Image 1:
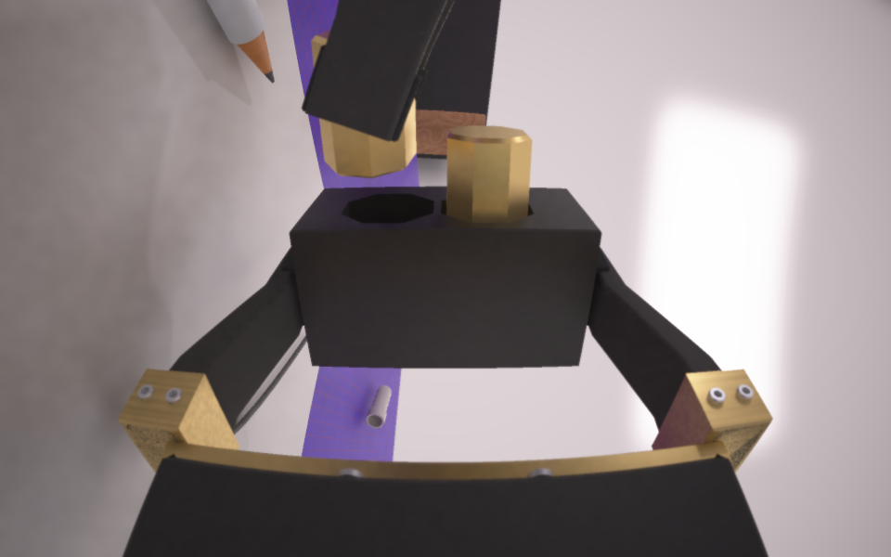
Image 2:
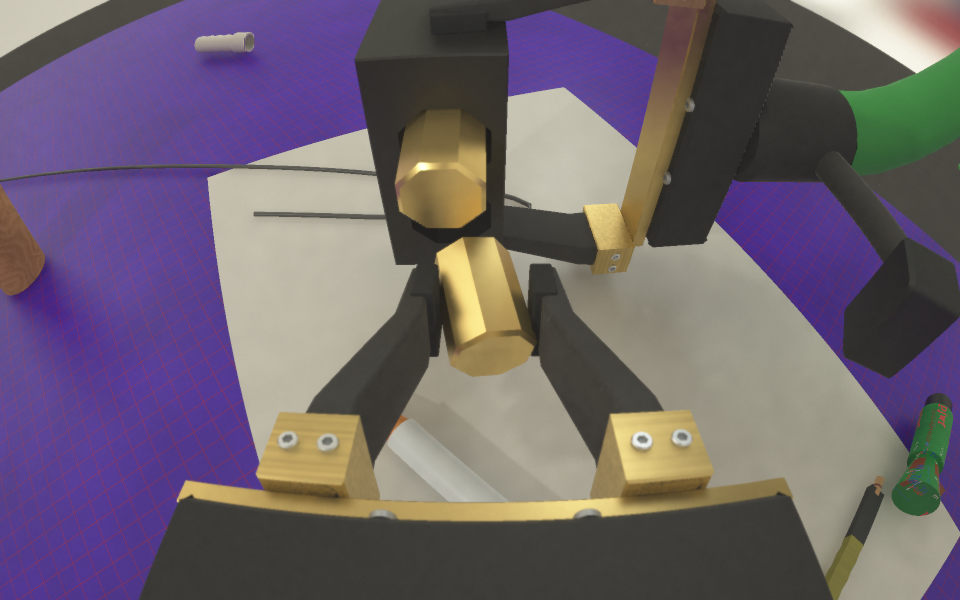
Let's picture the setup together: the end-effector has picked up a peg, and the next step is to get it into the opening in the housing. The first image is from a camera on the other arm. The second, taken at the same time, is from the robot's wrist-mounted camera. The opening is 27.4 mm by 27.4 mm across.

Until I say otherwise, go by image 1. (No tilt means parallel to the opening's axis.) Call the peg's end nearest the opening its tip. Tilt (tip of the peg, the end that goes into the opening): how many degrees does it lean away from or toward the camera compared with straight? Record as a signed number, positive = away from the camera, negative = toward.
12°
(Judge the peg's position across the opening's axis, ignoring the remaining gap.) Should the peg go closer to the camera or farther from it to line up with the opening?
Farther
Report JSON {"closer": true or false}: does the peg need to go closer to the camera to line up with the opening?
{"closer": false}
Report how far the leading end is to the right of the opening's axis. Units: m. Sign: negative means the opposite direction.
-0.0046
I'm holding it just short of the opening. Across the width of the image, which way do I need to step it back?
To the right.
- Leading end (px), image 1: (370, 160)
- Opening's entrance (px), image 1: (388, 207)
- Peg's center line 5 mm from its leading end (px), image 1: (369, 143)
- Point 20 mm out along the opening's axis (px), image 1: (386, 142)
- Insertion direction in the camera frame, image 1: [0.00, 0.89, 0.47]
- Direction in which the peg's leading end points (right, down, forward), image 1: [-0.01, 0.77, 0.63]
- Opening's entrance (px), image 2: (450, 216)
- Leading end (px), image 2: (470, 260)
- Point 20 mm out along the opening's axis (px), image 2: (448, 262)
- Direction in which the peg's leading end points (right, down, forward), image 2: [-0.20, -0.80, 0.57]
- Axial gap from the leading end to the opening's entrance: 0.0163 m
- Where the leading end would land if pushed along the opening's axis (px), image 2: (470, 223)
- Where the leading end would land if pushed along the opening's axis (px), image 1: (373, 214)
